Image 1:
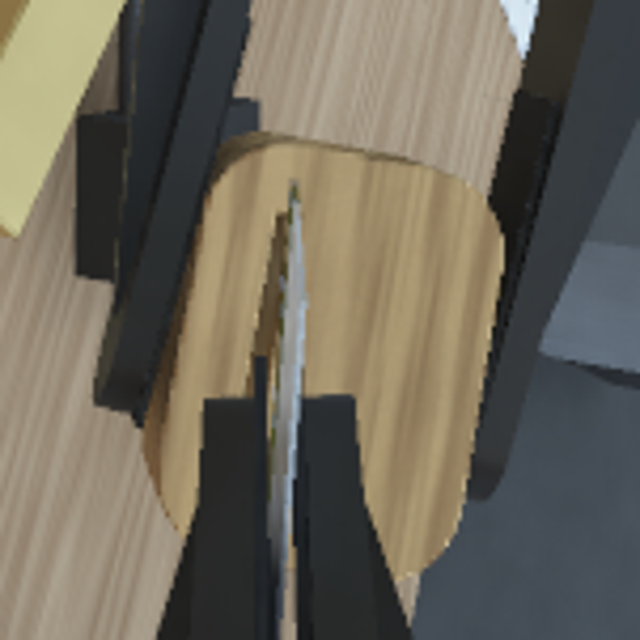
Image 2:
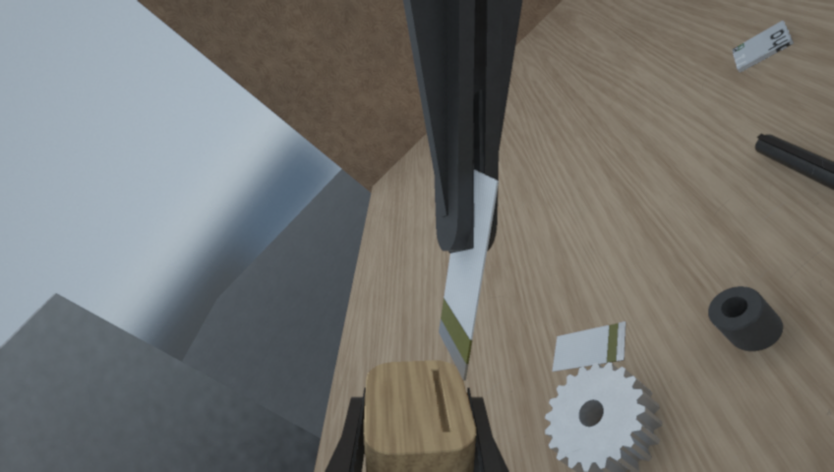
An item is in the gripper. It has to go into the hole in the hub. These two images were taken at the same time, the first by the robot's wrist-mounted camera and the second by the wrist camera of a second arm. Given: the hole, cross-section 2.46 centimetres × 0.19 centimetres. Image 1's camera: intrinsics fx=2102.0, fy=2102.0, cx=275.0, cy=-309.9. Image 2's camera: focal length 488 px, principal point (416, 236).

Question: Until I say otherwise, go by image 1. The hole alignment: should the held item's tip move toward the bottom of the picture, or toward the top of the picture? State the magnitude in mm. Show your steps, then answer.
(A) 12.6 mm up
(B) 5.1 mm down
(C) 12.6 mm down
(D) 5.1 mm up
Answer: Tip at (282, 327), hole at (261, 358)
Gap along the axis ≈ 16.9 mm
Pushed straight in, it lands at (254, 297)
Its miss has a component of 60.7 px toward the top of the picture
Scale that way ≈ 11.84 px/mm
Offset = 60.7 / 11.84 = 5.1 mm
Answer: B
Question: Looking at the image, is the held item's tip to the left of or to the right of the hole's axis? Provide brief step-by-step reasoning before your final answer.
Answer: Tip at (282, 327), hole at (261, 358)
Gap along the axis ≈ 16.9 mm
Pushed straight in, it lands at (254, 297)
Its miss has a component of 7.9 px to the left
Scale that way ≈ 11.36 px/mm
Offset = 7.9 / 11.36 = 0.7 mm
Answer: Left
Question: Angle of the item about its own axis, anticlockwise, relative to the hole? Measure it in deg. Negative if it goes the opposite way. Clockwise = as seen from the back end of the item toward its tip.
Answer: 7
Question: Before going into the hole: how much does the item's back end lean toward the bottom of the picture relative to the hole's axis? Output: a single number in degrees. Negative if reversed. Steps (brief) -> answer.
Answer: Tip at (282, 327)
30 mm back along its center line: (286, 433)
If it were straight, that would be at (351, 398)
The difference has a component of 34.2 px toward the bottom of the picture
At about 15.88 px/mm, that's 34.2 / 15.88 = 2.2 mm
Its back end leans asin(2.2 / 30) = 4° that way, so its tip points toward the top of the picture
Answer: 4
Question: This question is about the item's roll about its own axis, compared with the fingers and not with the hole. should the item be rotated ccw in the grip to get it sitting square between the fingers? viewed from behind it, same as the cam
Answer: yes
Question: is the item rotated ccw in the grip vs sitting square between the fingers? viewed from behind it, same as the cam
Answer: no
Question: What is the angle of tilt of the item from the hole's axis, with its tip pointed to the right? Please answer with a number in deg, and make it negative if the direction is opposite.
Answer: 8
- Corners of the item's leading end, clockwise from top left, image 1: (289, 183), (297, 184), (275, 472), (267, 472)
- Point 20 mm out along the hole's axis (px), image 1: (297, 401)
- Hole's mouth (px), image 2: (440, 397)
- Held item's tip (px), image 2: (451, 354)
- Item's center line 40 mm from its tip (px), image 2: (475, 193)
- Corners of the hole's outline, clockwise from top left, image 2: (432, 369), (438, 369), (450, 431), (442, 431)
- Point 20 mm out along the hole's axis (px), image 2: (442, 332)
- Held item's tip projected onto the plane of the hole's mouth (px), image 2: (449, 409)
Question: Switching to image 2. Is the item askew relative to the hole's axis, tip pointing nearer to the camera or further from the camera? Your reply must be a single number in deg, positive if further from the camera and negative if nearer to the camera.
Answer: -7
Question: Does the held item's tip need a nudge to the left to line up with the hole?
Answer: Yes
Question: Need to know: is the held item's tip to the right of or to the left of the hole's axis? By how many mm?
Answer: Right, 2.3 mm
